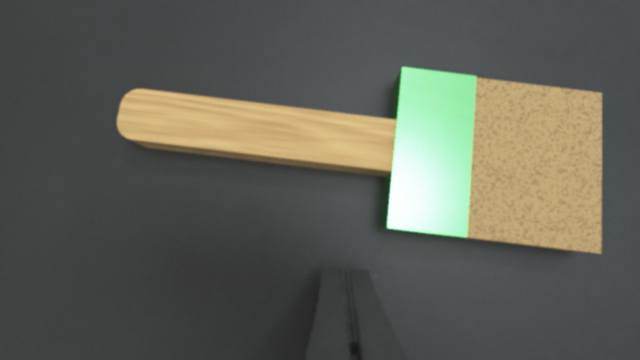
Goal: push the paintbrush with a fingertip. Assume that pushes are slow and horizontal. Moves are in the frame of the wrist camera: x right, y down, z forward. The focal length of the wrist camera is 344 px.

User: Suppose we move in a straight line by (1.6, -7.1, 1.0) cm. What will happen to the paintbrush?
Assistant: It slides, and turns clockwise by about 25° (seen from above).

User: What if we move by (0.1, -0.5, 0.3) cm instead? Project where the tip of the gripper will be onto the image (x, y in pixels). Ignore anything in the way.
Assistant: (346, 257)

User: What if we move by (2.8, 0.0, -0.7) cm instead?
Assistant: (433, 280)
